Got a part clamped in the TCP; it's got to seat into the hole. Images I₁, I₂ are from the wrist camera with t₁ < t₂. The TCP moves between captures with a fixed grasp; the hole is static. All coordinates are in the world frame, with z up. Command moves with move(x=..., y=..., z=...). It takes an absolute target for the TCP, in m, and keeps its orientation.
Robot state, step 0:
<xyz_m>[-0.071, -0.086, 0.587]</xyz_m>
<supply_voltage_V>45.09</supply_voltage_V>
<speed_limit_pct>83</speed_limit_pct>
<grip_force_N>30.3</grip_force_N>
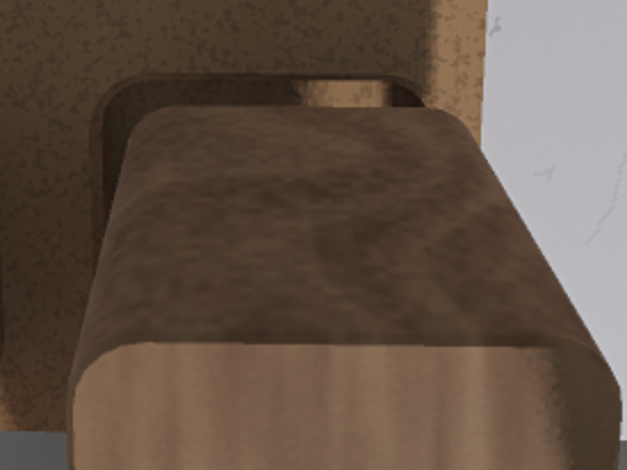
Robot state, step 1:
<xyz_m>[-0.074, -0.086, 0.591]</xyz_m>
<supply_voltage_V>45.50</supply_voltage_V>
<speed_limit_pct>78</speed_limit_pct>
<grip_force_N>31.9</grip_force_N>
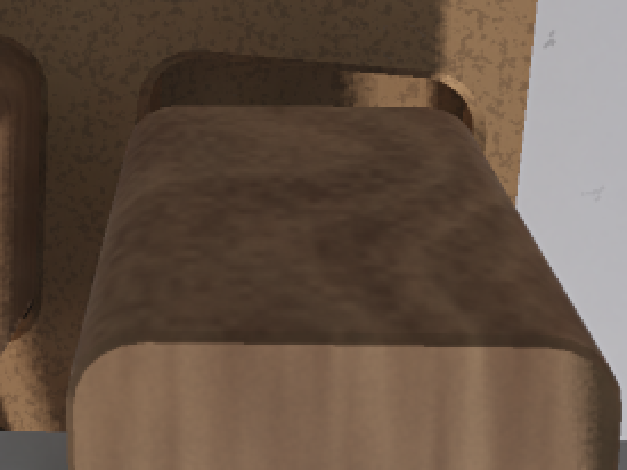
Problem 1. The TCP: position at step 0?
[-0.071, -0.086, 0.587]
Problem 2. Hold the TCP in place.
move(x=-0.074, y=-0.086, z=0.591)
